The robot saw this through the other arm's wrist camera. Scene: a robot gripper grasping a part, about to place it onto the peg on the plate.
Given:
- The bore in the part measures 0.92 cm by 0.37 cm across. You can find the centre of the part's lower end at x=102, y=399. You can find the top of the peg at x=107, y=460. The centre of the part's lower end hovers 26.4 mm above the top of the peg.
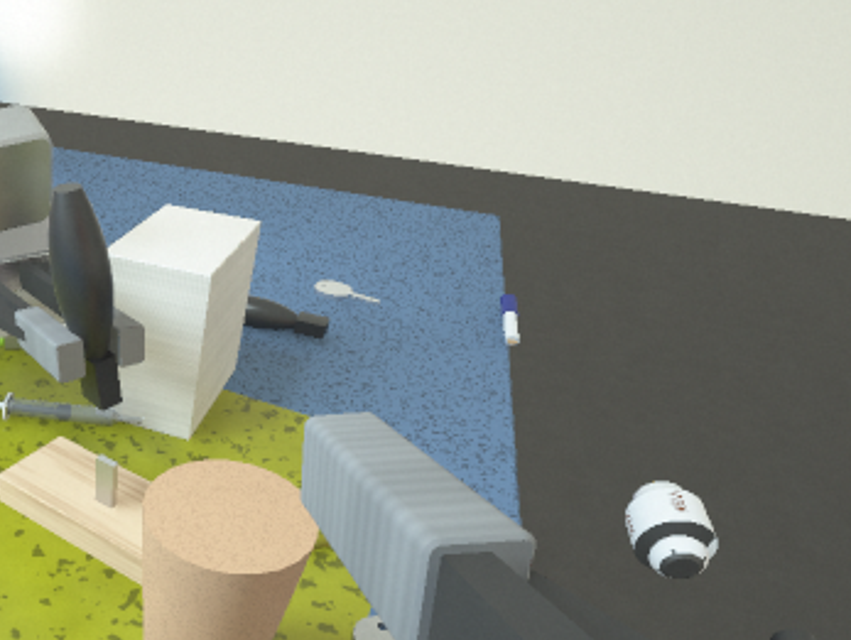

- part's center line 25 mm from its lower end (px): x=92, y=337
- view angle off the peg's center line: 54 deg
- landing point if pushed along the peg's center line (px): x=100, y=456

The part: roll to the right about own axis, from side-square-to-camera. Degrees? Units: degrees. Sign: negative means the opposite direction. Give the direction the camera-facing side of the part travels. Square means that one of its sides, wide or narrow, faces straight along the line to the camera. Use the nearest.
+25

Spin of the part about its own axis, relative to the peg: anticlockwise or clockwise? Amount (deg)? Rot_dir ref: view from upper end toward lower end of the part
20 deg clockwise

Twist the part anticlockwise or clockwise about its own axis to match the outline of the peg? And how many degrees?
20 deg anticlockwise

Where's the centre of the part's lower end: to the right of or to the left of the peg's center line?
left

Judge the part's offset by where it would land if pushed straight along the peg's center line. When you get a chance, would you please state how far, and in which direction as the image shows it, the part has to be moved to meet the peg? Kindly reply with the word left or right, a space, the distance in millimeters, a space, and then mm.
right 2.7 mm

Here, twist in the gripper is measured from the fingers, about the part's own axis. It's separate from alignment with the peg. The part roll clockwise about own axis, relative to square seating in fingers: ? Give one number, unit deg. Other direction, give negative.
-4

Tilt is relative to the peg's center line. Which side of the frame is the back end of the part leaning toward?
Left
